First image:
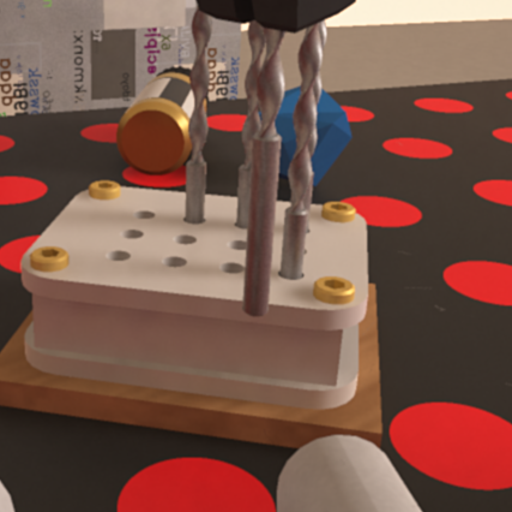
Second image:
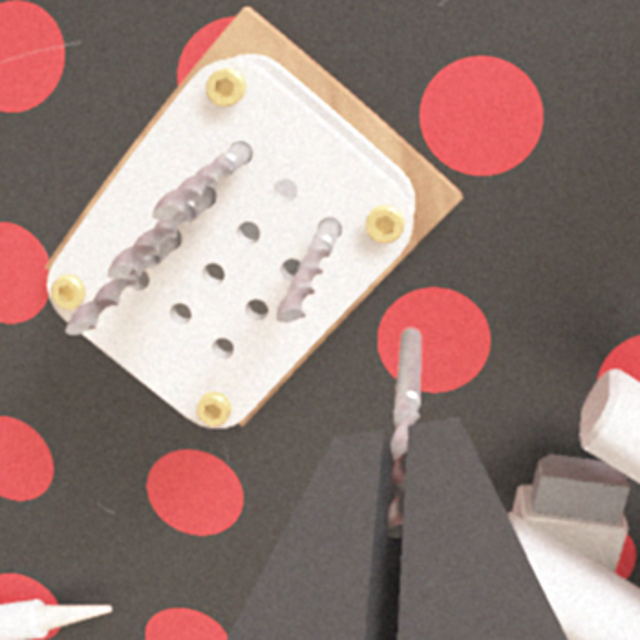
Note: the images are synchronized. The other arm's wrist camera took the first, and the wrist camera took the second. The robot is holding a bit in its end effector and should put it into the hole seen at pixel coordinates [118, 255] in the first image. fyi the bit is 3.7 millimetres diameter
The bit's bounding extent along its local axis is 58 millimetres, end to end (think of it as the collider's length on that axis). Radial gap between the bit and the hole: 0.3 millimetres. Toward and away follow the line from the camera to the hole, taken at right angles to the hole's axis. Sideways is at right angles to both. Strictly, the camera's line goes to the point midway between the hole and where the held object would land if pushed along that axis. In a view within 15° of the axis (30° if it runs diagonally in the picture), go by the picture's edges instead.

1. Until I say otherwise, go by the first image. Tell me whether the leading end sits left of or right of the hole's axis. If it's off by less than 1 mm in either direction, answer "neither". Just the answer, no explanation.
Right

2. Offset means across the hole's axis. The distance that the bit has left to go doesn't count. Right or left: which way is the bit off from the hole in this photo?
It's off to the right.

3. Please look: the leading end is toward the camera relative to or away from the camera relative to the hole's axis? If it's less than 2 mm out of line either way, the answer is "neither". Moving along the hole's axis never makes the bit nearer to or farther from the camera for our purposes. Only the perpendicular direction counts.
Toward

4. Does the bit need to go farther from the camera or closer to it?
Farther from the camera, by 26.6 mm.

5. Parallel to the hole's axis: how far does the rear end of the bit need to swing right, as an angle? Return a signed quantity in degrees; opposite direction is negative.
0
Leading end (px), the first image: (255,311)
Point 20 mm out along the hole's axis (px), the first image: (118,145)
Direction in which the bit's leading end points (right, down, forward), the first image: [-0.02, 0.92, 0.40]
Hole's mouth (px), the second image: (222,348)
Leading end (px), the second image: (411,336)
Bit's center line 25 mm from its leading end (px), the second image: (407,400)
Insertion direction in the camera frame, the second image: [0.04, -0.50, 0.86]
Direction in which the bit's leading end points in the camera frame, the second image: [0.03, -0.51, 0.86]
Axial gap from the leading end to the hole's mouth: 4.0 mm
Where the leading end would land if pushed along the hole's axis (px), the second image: (411,328)
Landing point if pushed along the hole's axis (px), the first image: (253,336)

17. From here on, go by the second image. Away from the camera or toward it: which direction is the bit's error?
Toward the camera.

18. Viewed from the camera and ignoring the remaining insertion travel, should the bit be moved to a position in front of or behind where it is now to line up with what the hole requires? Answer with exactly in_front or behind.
behind
